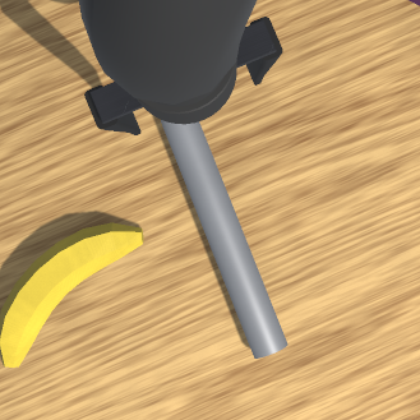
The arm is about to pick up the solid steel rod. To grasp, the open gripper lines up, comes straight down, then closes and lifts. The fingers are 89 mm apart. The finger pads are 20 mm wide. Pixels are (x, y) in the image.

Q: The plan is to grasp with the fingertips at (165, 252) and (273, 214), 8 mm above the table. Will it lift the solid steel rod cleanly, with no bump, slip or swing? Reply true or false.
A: true
